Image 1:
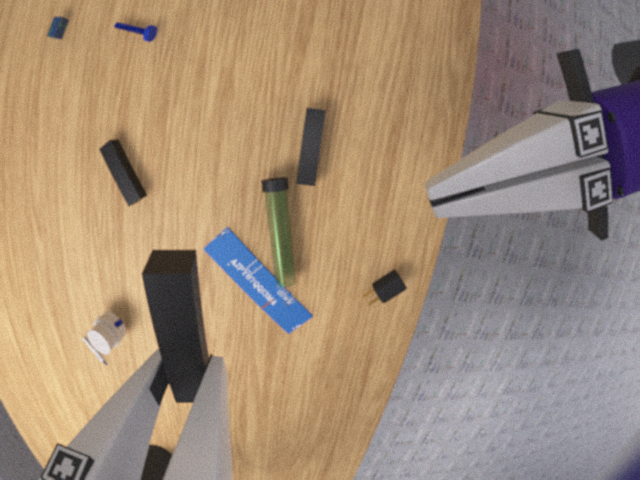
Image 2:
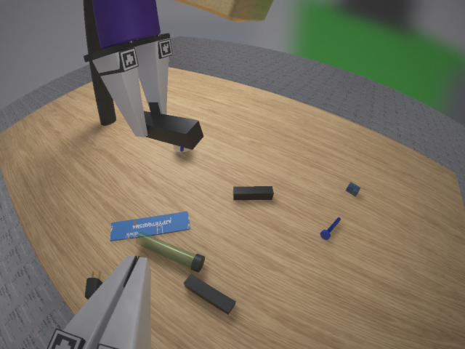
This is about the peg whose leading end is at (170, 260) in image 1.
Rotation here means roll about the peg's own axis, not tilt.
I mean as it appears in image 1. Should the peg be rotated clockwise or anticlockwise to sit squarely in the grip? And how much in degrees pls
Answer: 14° clockwise

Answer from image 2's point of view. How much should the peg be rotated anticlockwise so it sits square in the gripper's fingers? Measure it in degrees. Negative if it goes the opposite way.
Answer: -14

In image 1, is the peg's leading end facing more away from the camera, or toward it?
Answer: toward

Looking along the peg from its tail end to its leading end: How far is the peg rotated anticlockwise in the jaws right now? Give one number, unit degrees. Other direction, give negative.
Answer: -14
